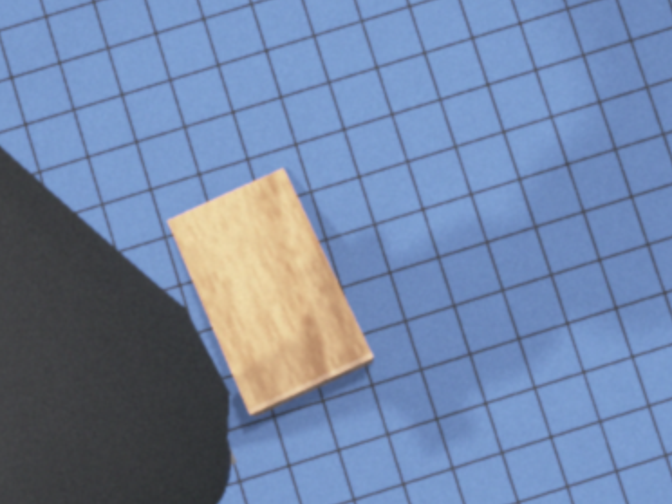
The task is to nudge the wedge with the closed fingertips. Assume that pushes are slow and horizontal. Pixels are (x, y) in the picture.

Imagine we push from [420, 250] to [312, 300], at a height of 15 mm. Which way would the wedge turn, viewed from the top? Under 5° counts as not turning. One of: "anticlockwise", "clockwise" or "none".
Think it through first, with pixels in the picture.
In the picture, it goes mostly left.
The center of mass is at [280, 315].
The push's line passes through the center of mass.
Pushing left, through the center of mass, slides it with almost no turn.
Answer: none
